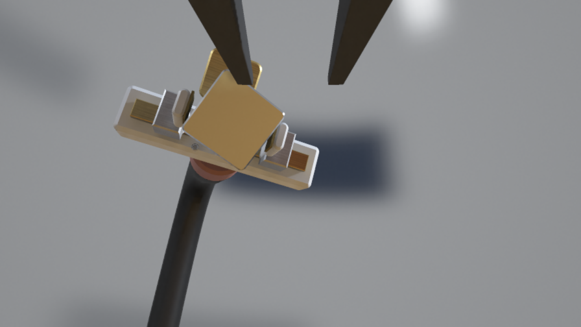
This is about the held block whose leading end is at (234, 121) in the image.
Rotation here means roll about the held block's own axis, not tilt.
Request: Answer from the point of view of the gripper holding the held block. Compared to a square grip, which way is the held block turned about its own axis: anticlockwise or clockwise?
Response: Anticlockwise
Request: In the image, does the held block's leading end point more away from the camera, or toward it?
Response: Toward
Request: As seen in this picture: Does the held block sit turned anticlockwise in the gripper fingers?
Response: No
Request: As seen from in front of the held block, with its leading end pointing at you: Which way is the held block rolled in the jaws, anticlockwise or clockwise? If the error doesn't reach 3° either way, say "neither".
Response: Clockwise
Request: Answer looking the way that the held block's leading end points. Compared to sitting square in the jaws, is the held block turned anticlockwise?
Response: Yes
